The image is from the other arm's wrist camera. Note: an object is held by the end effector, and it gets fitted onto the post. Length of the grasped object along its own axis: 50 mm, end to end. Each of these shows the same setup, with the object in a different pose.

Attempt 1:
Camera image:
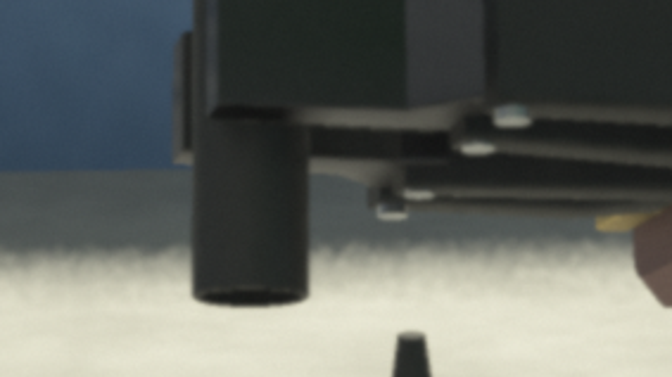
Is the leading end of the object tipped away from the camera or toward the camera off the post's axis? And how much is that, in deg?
Toward, 23 degrees
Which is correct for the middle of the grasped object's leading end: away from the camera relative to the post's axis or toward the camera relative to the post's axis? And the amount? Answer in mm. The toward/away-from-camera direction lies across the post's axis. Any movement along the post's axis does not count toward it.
Away, 9.1 mm
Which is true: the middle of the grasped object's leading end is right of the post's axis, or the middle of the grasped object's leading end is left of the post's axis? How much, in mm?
Left, 21.2 mm
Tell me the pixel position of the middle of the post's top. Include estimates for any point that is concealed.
(411, 334)

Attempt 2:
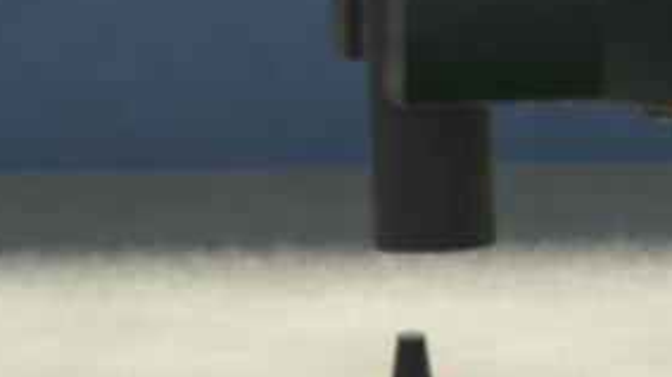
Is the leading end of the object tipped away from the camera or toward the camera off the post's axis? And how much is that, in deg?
Toward, 6 degrees
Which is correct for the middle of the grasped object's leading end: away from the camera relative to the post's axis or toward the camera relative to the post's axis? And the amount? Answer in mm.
Toward, 2.9 mm
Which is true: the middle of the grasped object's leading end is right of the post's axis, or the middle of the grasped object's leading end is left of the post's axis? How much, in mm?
Right, 3.2 mm
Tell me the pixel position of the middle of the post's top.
(411, 334)

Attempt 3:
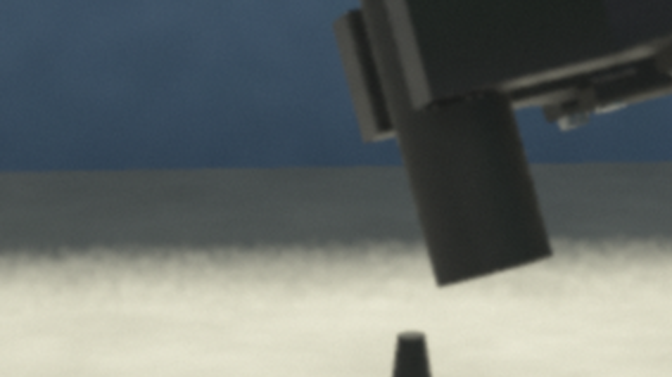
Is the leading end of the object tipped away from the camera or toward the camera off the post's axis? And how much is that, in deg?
Toward, 14 degrees
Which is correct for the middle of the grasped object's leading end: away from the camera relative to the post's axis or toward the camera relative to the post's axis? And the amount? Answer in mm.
Away, 2.0 mm
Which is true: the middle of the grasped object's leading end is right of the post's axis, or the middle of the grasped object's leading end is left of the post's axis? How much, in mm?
Right, 11.1 mm
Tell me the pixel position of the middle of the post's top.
(411, 334)

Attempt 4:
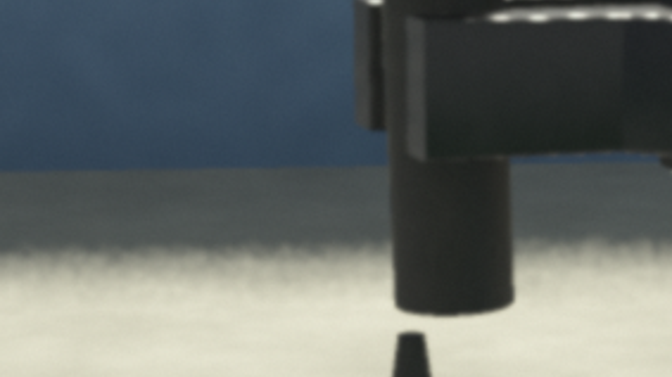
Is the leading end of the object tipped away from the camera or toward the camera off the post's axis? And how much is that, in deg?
Toward, 1 degree
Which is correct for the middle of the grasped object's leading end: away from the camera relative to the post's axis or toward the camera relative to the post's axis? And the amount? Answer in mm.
Away, 1.2 mm
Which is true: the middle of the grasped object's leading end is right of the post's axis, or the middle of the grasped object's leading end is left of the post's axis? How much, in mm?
Right, 5.7 mm
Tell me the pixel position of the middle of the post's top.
(411, 334)

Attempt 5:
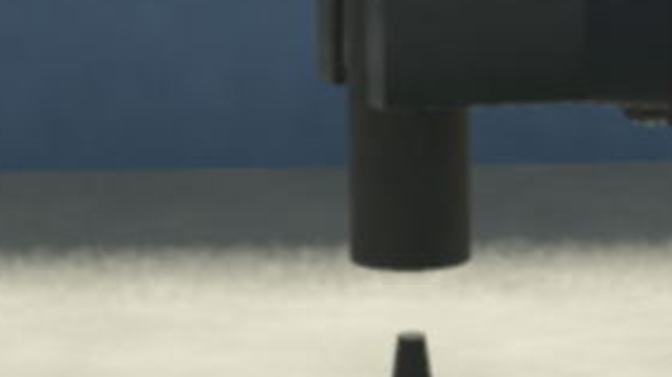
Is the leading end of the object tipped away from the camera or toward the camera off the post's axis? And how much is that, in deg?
0 degrees
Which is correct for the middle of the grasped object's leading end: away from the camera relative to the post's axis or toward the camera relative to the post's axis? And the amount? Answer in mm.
0.0 mm
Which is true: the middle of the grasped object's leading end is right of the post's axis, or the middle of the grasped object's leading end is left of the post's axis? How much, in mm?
0.0 mm
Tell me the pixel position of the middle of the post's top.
(411, 334)

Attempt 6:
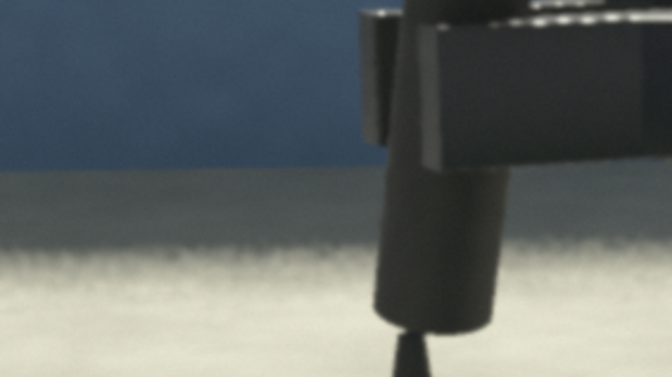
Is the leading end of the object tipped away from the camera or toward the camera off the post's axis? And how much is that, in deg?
Away, 9 degrees
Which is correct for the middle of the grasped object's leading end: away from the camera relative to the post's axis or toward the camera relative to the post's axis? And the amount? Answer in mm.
Away, 0.1 mm
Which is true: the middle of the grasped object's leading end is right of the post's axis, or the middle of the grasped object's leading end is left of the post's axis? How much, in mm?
Right, 2.8 mm
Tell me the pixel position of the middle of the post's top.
(411, 334)

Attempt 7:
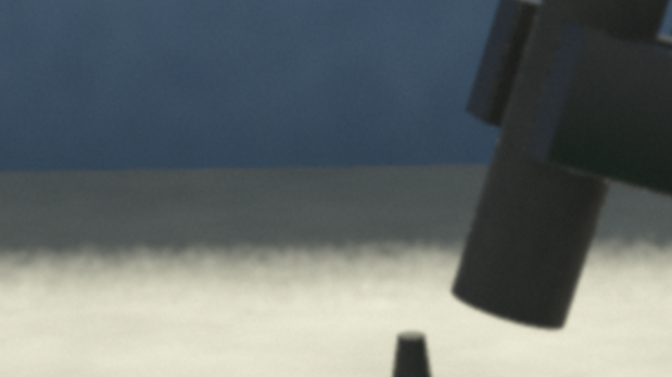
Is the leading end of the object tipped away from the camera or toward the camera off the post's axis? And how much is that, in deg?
Toward, 2 degrees
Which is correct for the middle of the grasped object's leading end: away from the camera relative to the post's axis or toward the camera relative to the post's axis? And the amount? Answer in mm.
Away, 3.1 mm
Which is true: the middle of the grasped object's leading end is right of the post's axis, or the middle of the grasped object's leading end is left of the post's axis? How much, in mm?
Right, 12.7 mm
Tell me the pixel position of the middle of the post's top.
(411, 334)

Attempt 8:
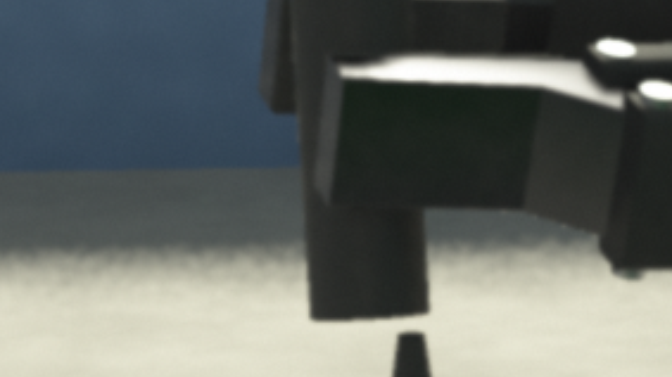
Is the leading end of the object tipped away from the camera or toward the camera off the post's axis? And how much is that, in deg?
Toward, 10 degrees
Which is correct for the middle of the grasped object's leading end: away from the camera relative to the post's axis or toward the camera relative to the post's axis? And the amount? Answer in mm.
Toward, 0.3 mm
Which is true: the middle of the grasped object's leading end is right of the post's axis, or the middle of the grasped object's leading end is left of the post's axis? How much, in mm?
Left, 5.4 mm
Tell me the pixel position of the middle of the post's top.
(411, 334)
